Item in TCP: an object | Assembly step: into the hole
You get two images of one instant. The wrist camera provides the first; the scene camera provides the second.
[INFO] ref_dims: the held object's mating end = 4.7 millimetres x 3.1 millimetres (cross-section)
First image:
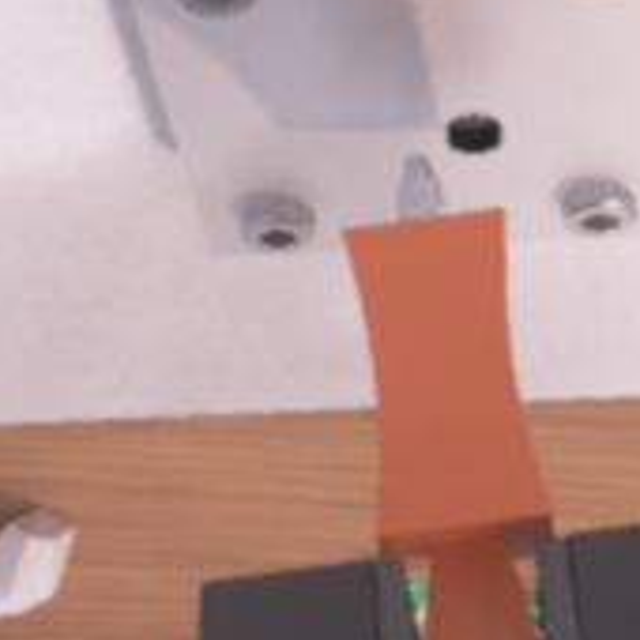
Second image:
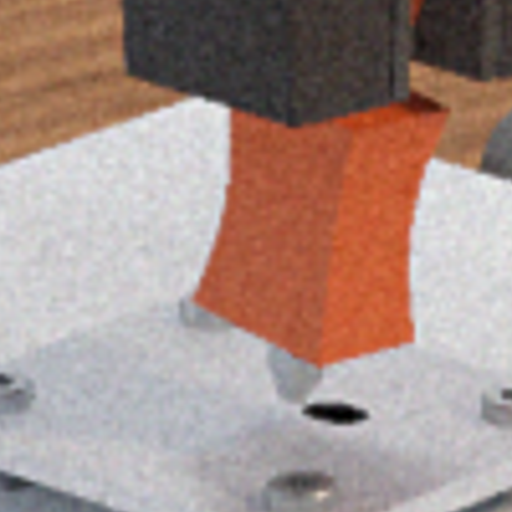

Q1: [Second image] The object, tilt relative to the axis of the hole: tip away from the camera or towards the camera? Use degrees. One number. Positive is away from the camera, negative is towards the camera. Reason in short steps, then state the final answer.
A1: If it were straight, the object would be seen about 69° from end-on
It's seen about 67° from end-on
Its back end leans 69 - 67 = 2° towards the camera, so its tip points away from the camera
Answer: 2

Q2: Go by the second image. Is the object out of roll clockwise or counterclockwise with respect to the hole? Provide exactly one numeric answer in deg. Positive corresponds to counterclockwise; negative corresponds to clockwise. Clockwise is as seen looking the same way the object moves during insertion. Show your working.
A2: Across its tip, its midline runs from (281, 394) to (301, 404)
Matched to the hole, that would run from (281, 394) to (301, 404)
So it's rolled about 0°
Answer: 0

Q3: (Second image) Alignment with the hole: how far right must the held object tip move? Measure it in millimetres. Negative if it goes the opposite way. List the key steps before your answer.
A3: Tip at (291, 399), hole at (336, 412)
Gap along the axis ≈ 2.0 mm
Pushed straight in, it lands at (292, 425)
Its miss has a component of 43.8 px left
Scale that way ≈ 13.9 px/mm
Offset = 43.8 / 13.9 = 3.2 mm
Answer: 3.2

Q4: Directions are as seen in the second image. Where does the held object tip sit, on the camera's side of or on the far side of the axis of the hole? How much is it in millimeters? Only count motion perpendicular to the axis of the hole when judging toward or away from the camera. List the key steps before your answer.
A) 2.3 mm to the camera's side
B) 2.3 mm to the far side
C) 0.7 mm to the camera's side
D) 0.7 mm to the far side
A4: The second image: tip at (291, 399), hole at (336, 412)
The first image: tip at (415, 160), hole at (474, 134)
Let g be the gap along the axis, d the offset away from the second image's camera, and s the offset to the right in the second image
s ≈ -3.2 mm
In the second image it looks 1.0 mm out along the axis: 0.93 g + 0.37 d = 1.0
In the first image it looks -3.9 mm across the axis (right is positive): 0.7 d + 0.71 s = -3.9
Solving: g = 2.0 mm, d = -2.3 mm
Answer: A

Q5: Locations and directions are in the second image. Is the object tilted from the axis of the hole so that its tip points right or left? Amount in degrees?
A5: Left, 10 deg

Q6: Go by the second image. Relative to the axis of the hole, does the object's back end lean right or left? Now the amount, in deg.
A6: Right, 10 deg
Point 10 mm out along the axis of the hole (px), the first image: (481, 274)
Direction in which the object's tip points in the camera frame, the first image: [-0.12, -0.86, 0.50]
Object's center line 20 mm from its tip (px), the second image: (329, 143)
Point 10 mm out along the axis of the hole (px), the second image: (330, 283)
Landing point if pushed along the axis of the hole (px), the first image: (414, 132)

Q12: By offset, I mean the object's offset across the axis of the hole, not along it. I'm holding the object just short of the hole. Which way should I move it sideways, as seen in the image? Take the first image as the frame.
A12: Right.

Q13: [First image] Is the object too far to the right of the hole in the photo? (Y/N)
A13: N
